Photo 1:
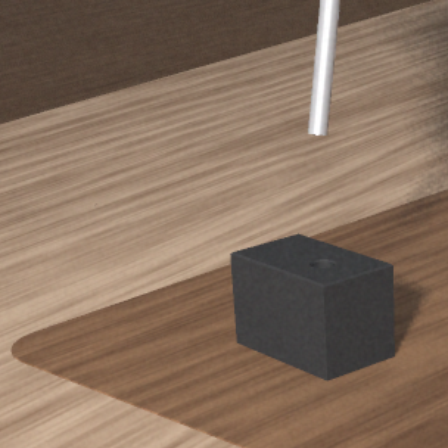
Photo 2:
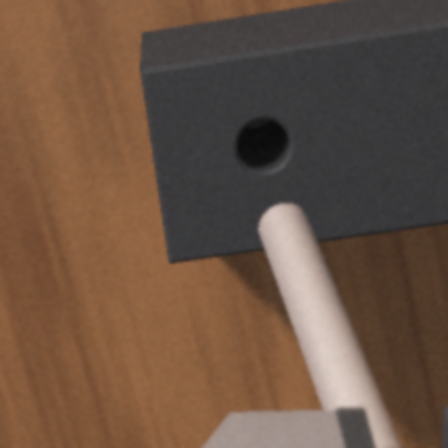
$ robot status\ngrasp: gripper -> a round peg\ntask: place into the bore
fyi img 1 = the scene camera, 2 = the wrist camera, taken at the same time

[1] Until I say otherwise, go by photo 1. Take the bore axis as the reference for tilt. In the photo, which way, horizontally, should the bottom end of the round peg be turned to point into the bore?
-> Right
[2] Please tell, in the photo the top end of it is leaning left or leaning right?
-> right
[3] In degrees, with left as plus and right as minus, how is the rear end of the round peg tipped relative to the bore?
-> -8°
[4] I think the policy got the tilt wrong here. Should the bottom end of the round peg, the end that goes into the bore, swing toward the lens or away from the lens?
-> away
